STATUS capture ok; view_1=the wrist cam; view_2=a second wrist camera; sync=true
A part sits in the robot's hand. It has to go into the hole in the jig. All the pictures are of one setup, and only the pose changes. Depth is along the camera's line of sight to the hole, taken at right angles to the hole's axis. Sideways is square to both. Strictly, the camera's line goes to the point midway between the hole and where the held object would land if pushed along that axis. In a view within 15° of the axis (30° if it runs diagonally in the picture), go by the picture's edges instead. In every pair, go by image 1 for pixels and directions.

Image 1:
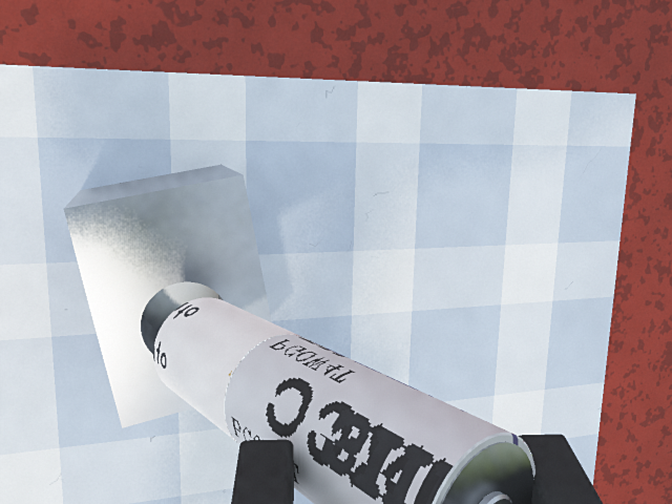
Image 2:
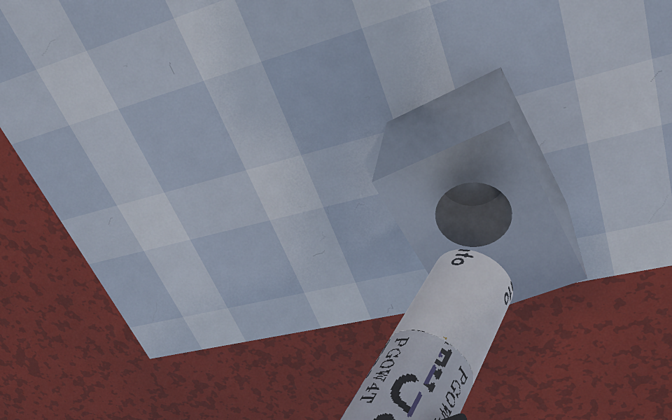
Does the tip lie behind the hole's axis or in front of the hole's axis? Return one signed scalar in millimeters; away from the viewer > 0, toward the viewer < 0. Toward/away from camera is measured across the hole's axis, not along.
-2.7
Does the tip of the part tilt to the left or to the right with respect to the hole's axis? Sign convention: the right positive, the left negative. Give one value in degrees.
-20
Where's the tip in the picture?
(200, 345)
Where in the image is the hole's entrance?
(186, 324)
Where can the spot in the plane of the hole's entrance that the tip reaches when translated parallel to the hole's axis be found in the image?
(190, 310)

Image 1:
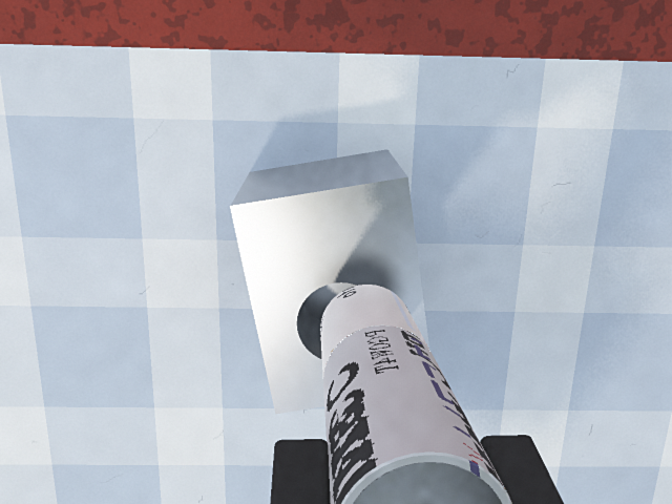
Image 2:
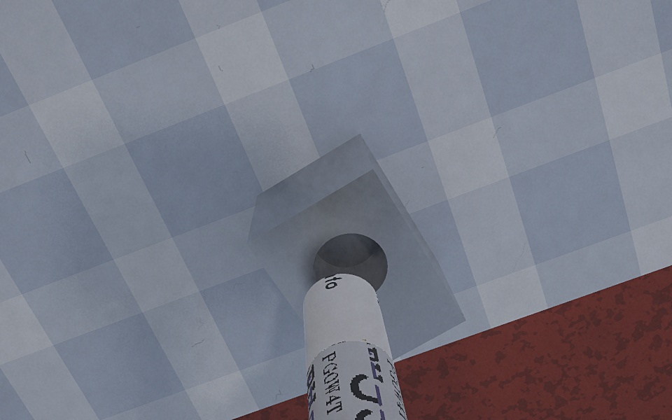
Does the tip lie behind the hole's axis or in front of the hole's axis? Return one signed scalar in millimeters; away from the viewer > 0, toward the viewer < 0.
-2.9
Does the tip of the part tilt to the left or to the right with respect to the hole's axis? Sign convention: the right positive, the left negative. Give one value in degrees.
-2
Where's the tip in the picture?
(366, 328)
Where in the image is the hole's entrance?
(340, 323)
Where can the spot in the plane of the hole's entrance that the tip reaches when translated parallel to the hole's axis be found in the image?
(362, 308)

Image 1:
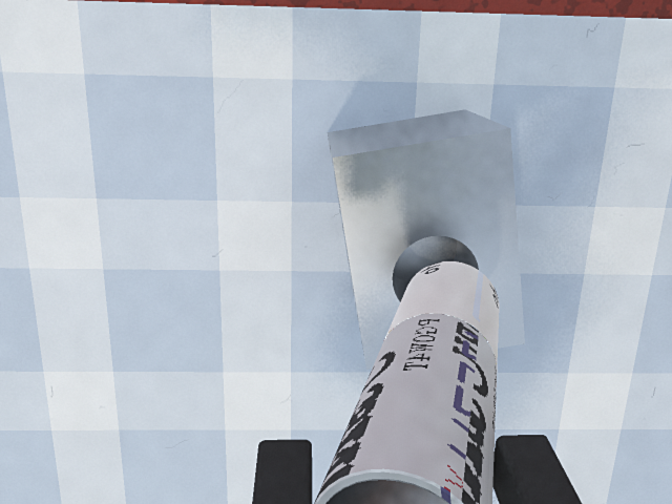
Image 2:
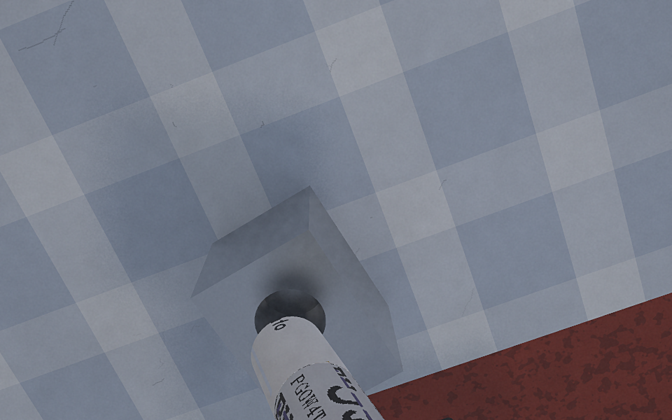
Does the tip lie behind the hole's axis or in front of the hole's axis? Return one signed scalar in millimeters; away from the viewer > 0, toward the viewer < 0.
0.1
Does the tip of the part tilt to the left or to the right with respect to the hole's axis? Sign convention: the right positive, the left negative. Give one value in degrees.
15
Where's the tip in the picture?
(450, 305)
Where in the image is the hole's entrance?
(435, 277)
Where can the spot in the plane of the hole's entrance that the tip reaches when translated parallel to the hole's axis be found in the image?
(436, 277)

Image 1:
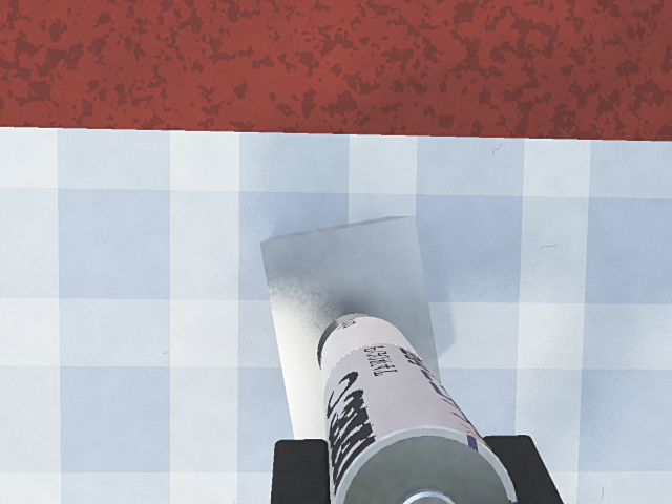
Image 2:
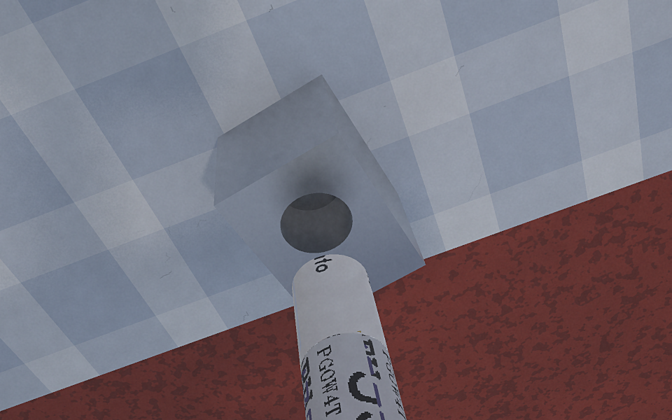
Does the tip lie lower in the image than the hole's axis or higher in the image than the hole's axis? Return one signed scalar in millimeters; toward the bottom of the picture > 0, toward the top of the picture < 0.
-3.2
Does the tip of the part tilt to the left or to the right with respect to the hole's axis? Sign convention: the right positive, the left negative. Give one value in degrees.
0
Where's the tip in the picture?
(365, 361)
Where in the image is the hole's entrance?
(357, 353)
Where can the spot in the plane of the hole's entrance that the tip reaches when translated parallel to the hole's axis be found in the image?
(357, 340)

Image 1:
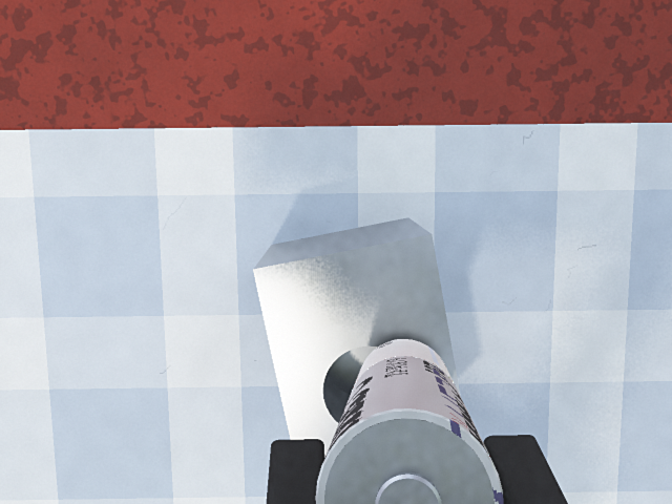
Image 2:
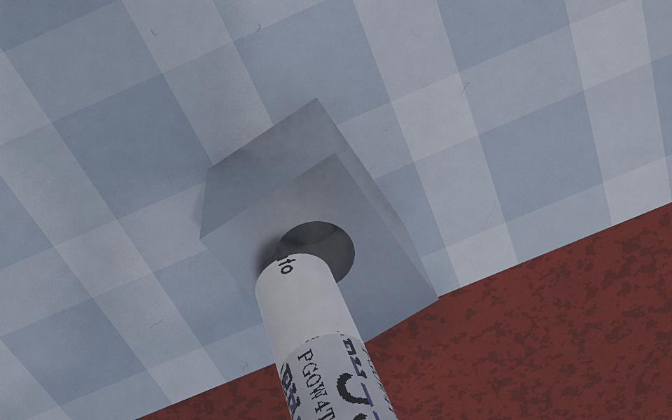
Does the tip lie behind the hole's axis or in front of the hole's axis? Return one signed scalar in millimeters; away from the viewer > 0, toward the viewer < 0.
-0.9
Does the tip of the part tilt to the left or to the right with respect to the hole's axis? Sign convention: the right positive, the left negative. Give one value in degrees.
4
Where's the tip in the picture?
(403, 384)
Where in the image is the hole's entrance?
(368, 390)
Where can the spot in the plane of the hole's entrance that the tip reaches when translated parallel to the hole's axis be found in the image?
(402, 378)

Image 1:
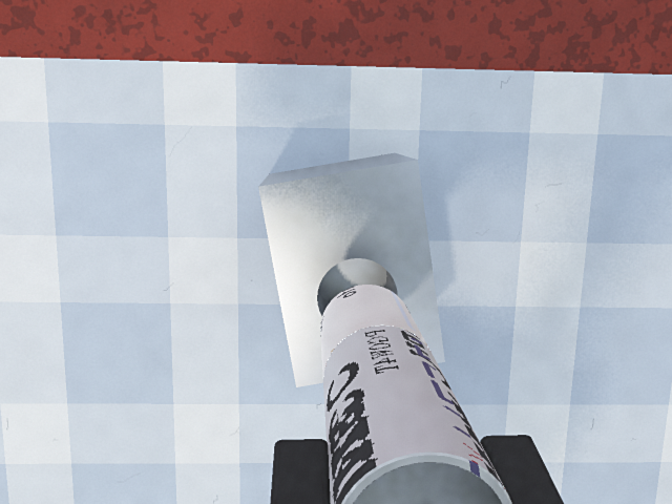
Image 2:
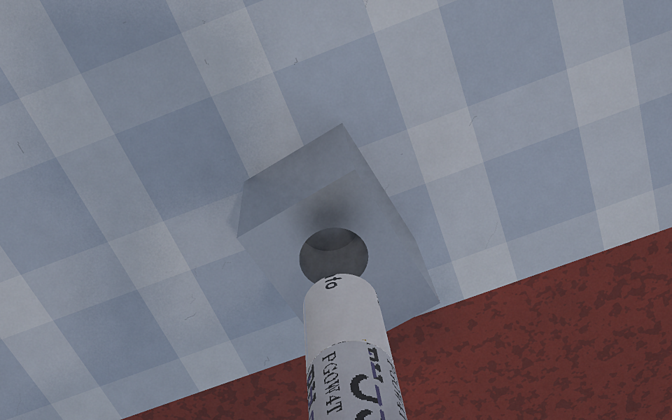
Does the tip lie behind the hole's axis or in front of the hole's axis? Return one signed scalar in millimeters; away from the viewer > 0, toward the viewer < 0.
0.0
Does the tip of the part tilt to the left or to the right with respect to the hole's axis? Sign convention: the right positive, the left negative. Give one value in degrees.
0
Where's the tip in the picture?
(366, 328)
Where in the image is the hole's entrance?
(357, 297)
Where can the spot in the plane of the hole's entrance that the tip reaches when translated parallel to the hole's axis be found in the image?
(357, 297)
